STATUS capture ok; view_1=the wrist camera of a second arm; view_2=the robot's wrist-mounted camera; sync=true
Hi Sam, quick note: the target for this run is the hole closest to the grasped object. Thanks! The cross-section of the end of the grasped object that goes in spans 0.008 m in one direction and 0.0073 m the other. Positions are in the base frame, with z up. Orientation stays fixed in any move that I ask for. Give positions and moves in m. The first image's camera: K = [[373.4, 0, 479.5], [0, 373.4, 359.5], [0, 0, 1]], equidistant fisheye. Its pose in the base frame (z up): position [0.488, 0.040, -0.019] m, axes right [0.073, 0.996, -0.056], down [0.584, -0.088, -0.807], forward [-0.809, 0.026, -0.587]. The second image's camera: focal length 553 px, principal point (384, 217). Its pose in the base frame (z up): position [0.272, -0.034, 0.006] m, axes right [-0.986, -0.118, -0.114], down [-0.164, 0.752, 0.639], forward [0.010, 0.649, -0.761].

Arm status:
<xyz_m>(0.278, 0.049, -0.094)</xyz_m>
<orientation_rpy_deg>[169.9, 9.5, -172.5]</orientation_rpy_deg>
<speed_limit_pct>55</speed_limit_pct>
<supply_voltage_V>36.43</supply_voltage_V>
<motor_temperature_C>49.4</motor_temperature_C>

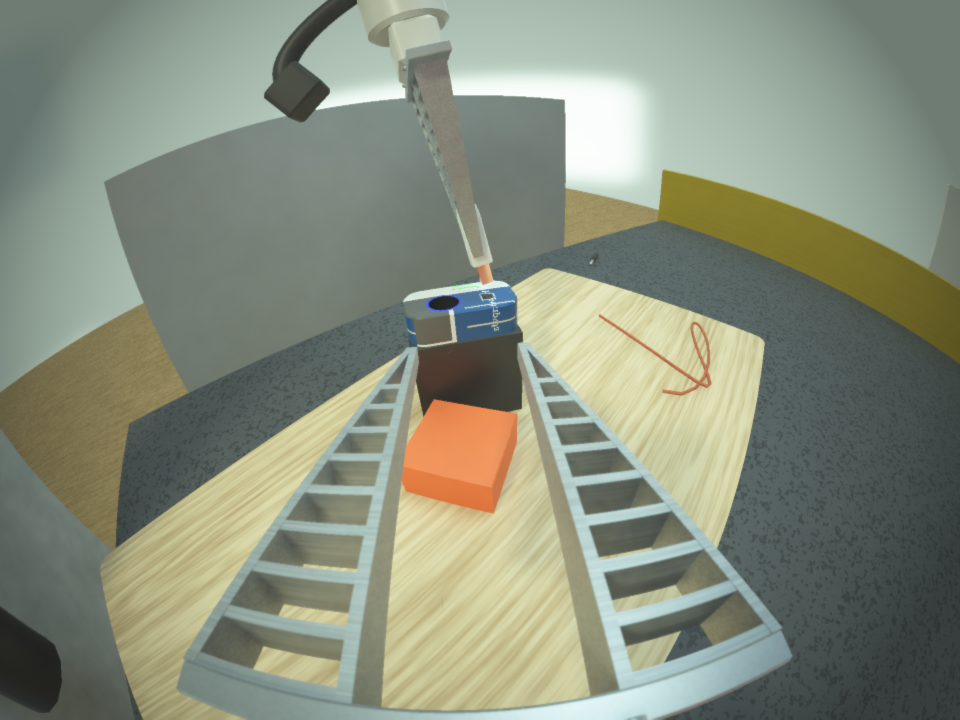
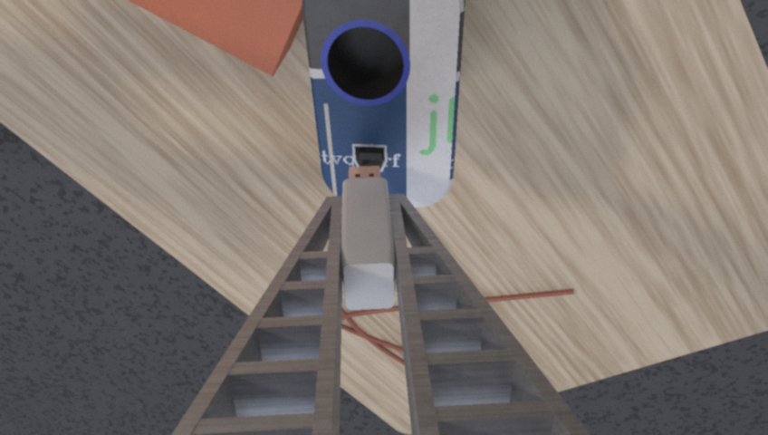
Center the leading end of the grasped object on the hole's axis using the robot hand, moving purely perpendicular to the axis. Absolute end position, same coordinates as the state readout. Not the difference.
(0.278, 0.049, -0.094)
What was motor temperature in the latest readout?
49.4 C
